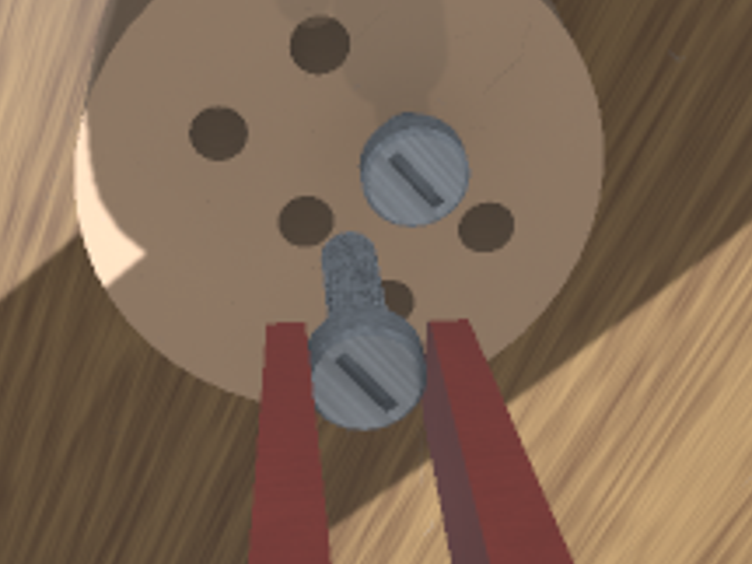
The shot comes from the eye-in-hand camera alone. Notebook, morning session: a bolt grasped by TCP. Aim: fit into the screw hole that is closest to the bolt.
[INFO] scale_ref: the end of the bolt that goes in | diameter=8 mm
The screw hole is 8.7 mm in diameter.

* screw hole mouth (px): (306, 221)
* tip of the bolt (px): (348, 255)
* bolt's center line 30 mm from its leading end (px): (364, 369)
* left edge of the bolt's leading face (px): (321, 259)
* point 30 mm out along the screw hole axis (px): (316, 322)
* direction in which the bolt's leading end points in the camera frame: [0.00, -0.59, 0.81]
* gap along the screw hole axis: 19.4 mm
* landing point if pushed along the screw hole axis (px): (339, 194)
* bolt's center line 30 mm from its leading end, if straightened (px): (365, 370)
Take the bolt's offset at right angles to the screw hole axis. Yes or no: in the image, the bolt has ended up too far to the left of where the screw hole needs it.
No
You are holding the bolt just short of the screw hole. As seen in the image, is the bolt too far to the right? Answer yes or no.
Yes
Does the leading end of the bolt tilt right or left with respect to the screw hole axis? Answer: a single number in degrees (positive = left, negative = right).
0
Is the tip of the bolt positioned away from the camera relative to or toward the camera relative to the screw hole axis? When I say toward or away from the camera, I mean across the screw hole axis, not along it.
toward
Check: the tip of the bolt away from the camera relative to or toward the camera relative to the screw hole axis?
toward
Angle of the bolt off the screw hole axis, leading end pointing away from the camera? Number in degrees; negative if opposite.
0
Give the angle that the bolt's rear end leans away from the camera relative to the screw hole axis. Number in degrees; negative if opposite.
0
